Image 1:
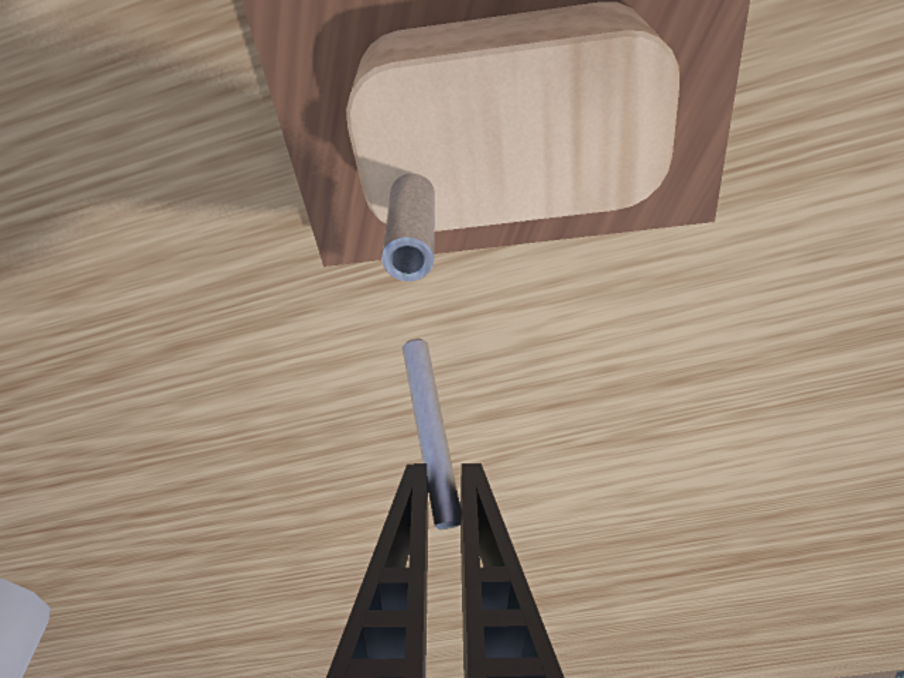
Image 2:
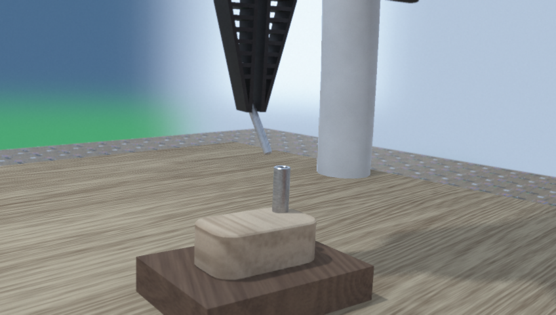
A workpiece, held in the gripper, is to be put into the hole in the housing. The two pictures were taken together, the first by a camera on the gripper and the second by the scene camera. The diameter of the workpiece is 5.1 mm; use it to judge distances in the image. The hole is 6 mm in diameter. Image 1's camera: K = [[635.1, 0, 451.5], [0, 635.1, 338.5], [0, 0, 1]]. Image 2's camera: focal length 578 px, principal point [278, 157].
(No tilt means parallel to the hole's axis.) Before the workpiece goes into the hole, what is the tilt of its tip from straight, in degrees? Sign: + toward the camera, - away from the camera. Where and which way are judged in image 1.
+26°
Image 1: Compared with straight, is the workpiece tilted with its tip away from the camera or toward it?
It's tilted with its tip toward the camera.
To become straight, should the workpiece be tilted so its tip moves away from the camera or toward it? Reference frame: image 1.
It should be tilted so its tip moves away from the camera.
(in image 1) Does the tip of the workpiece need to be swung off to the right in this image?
Yes.
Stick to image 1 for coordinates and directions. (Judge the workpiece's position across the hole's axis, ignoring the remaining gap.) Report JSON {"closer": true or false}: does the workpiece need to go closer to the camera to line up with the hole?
{"closer": true}
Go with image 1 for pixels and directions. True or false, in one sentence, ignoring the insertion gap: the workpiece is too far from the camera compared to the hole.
True, it is too far from the camera.
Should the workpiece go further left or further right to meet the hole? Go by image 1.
left
